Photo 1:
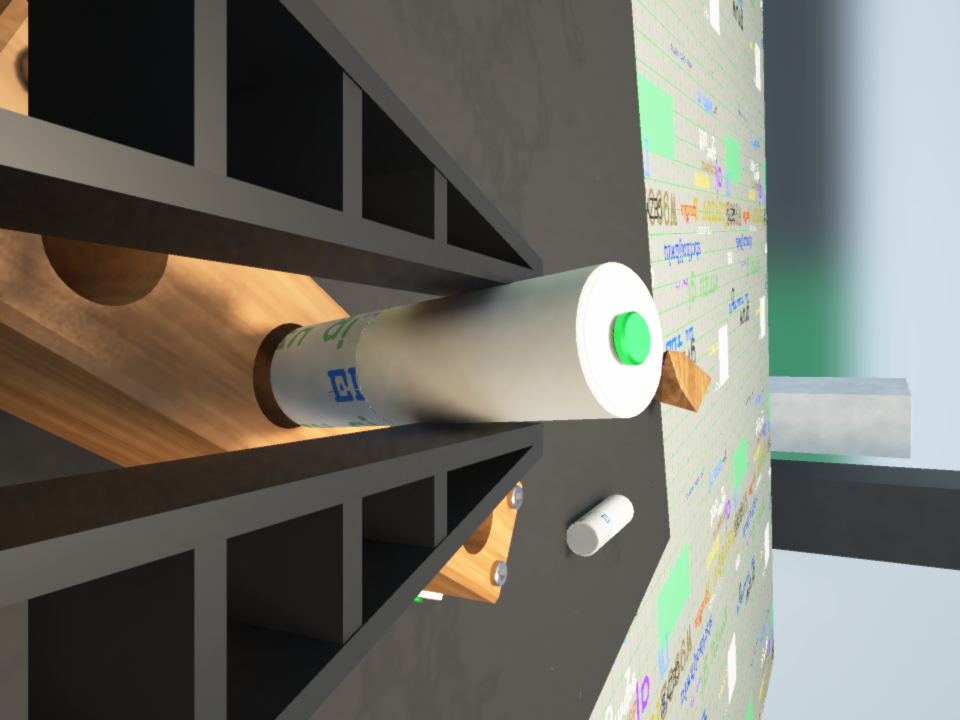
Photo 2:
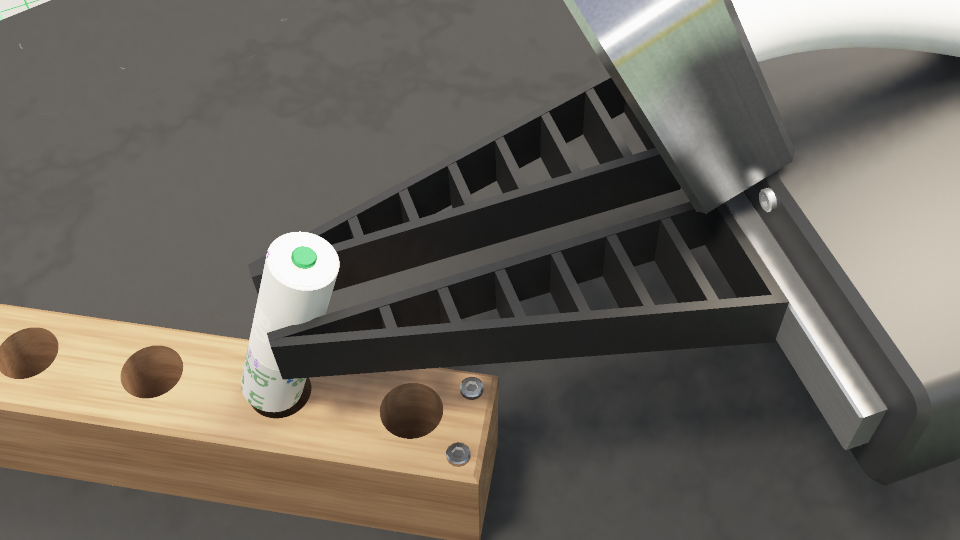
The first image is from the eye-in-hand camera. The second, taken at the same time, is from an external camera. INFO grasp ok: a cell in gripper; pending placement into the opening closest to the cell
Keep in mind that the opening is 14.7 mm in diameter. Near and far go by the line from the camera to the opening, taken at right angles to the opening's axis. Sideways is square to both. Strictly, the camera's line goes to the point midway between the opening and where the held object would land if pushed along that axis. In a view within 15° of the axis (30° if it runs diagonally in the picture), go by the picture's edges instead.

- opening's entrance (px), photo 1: (291, 375)
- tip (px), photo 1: (314, 376)
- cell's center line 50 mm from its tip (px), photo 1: (626, 339)
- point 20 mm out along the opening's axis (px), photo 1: (413, 377)
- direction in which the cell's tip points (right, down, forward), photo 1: [-0.72, 0.09, 0.69]
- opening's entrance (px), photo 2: (279, 390)
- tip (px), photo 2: (271, 385)
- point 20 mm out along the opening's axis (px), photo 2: (265, 344)
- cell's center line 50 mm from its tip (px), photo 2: (303, 259)
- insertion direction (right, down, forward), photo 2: [0.01, 0.60, 0.80]
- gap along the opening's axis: 0.0029 m
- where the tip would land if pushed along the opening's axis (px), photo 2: (273, 391)
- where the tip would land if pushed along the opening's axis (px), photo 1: (298, 376)
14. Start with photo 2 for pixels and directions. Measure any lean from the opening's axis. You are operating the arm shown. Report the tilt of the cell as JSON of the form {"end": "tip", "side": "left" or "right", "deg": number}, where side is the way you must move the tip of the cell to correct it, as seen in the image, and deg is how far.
{"end": "tip", "side": "right", "deg": 15}
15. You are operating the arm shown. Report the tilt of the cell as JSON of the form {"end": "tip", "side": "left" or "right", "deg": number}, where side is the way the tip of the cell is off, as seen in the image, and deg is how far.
{"end": "tip", "side": "left", "deg": 15}
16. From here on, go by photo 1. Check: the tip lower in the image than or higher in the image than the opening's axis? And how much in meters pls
lower, 0.0001 m
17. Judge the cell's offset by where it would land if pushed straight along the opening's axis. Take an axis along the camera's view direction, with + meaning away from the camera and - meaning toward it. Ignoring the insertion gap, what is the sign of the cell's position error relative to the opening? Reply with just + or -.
+
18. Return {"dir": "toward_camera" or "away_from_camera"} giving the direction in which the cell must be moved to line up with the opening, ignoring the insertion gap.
{"dir": "toward_camera"}
